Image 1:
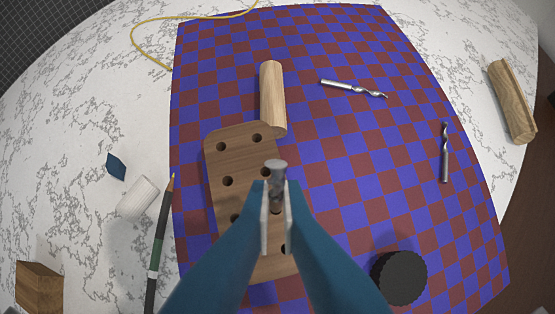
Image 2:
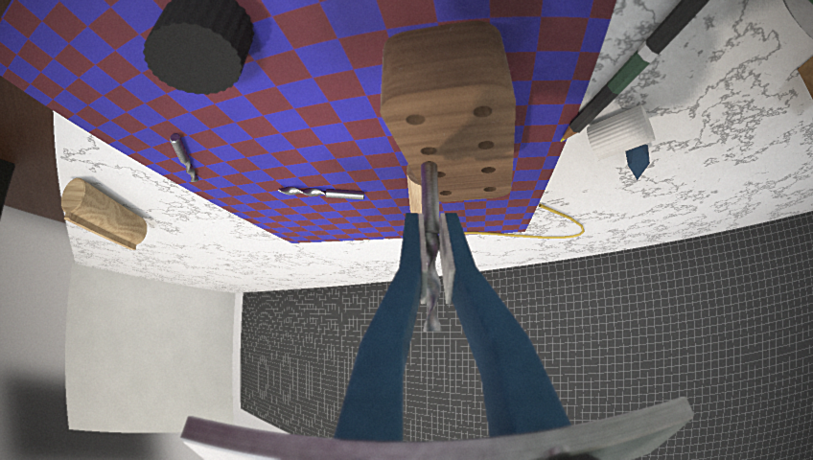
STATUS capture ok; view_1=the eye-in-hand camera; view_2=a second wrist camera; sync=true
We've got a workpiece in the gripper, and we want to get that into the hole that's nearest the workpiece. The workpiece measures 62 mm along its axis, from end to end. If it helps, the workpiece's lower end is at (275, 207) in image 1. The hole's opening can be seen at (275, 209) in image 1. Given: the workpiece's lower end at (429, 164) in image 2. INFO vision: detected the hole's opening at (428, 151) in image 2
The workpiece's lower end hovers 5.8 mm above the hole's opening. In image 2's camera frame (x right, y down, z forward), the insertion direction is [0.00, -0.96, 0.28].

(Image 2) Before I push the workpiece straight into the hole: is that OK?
Yes. It's lined up and straight, so guide it straight in.
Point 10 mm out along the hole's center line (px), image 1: (275, 205)
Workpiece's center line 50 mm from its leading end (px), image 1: (275, 177)
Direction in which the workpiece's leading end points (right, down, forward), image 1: [0.00, 0.40, 0.92]
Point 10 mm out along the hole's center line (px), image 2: (429, 174)
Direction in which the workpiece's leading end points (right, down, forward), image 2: [0.00, -0.96, 0.29]
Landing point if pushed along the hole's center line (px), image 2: (428, 151)
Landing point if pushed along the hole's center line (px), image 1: (275, 209)
